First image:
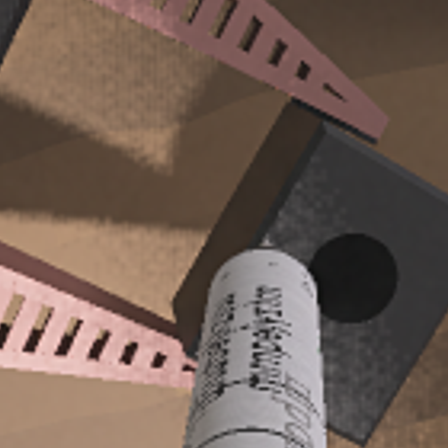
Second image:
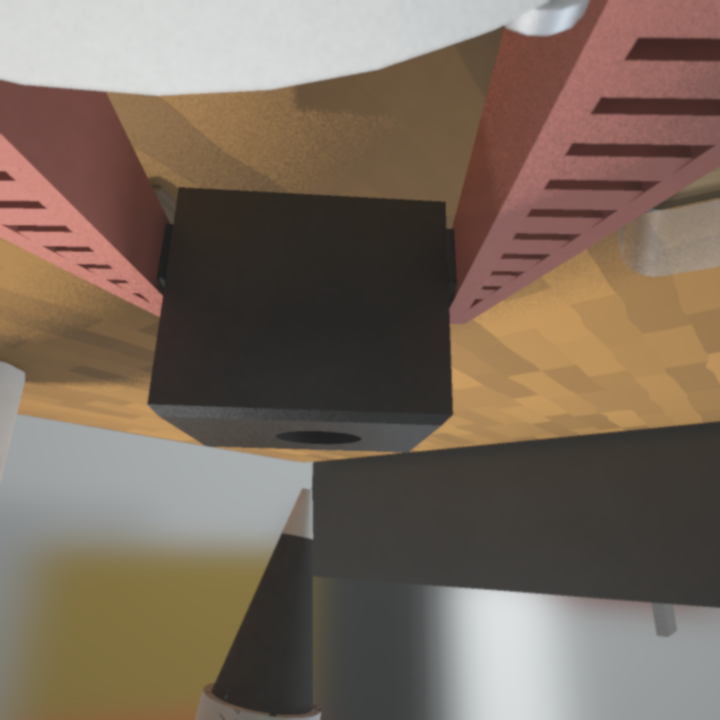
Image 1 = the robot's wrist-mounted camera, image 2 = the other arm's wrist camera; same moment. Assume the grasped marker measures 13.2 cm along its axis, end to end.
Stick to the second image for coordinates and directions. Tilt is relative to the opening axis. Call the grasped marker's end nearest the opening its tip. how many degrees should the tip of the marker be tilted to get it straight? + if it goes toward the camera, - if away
+4°

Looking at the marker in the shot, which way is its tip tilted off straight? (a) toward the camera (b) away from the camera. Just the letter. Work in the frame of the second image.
b

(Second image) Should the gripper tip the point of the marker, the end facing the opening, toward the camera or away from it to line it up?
Toward the camera

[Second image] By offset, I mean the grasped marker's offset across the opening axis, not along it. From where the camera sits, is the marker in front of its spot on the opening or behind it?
in front

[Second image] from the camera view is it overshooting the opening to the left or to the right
to the left

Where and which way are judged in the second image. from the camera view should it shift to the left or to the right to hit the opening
to the right

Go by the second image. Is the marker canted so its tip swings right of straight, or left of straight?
Right

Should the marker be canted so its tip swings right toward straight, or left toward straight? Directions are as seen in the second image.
Left

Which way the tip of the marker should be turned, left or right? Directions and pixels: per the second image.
It should be turned to the left.
